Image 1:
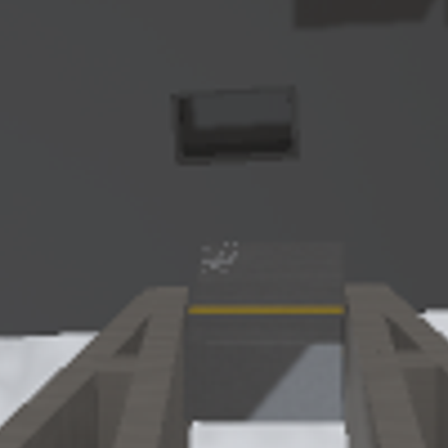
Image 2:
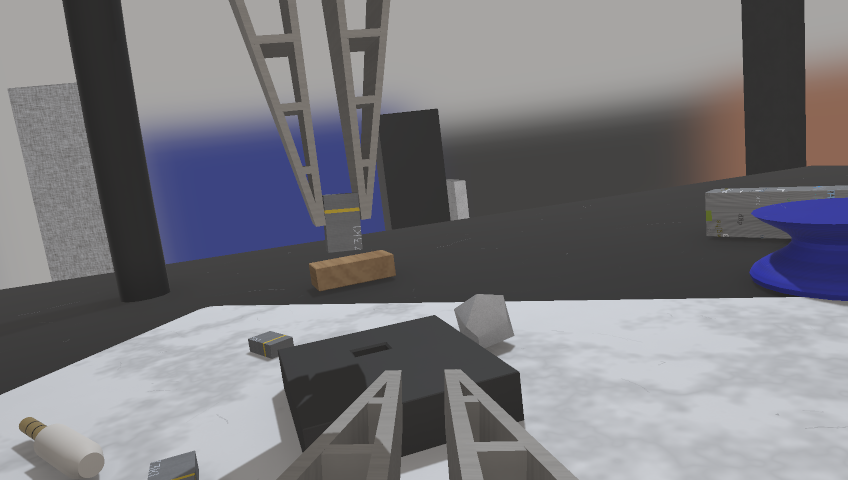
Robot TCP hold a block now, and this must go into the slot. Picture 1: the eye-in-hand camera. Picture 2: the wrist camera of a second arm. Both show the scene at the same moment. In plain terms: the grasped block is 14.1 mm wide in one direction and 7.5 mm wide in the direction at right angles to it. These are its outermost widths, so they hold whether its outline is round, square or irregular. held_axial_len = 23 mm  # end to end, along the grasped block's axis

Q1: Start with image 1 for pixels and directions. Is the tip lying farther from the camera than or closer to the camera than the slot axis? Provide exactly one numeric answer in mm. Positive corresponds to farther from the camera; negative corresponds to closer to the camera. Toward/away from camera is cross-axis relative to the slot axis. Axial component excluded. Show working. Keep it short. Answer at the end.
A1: Image 1: tip at (275, 275), slot at (236, 126)
Image 2: tip at (344, 250), slot at (370, 349)
Let g be the gap along the axis, d the offset away from image 1's camera, and s the offset to the right in image 1
s ≈ 4.7 mm
In image 1 it looks 15.0 mm out along the axis: 0.28 g + 0.96 d - 0.04 s = 15.0
In image 2 it looks 41.9 mm out along the axis: 0.94 g + 0.33 d - 0.04 s = 41.9
Solving: g = 43.7 mm, d = 3.1 mm
Answer: +3.1

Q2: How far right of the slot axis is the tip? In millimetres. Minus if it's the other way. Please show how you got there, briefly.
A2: Tip at (275, 275), slot at (236, 126)
Gap along the axis ≈ 43.4 mm
Pushed straight in, it lands at (271, 151)
Its miss has a component of 35.3 px right
Scale that way ≈ 7.54 px/mm
Offset = 35.3 / 7.54 = 4.7 mm
Answer: +4.7
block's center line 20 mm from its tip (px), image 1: (264, 365)
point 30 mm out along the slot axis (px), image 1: (232, 200)
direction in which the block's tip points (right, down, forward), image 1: [0.05, -0.19, 0.98]
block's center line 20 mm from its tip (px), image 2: (340, 202)
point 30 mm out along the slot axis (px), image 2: (361, 280)
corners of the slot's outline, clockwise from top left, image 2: (351, 350), (384, 342), (390, 348), (356, 356)
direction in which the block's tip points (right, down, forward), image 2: [0.07, 0.99, 0.12]
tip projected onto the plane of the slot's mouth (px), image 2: (358, 349)
